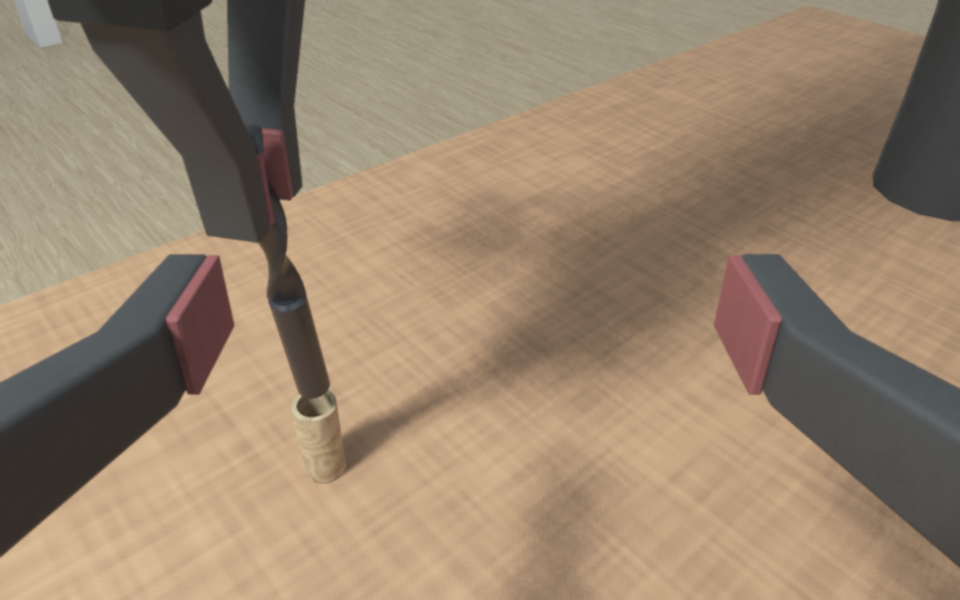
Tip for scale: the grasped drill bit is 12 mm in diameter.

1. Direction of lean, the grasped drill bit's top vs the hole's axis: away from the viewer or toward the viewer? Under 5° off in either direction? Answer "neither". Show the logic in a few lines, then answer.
If it were straight, the grasped drill bit would be seen about 45° from end-on
It's seen about 38° from end-on
Its top leans 45 - 38 = 7° toward the viewer, so its bottom points away from the viewer
Answer: Toward
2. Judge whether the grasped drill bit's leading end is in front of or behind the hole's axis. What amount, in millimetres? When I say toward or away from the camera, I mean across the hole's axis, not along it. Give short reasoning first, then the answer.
Bottom at (314, 387), hole at (314, 404)
Gap along the axis ≈ 10.1 mm
Pushed straight in, it lands at (317, 406)
Its miss has a component of 2.8 px toward the viewer
Scale that way ≈ 1.96 px/mm
Offset = 2.8 / 1.96 = 1.4 mm
Answer: In front, 1.4 mm
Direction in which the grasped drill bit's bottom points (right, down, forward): [0.01, 0.68, 0.73]
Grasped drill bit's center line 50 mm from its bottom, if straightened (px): (295, 277)
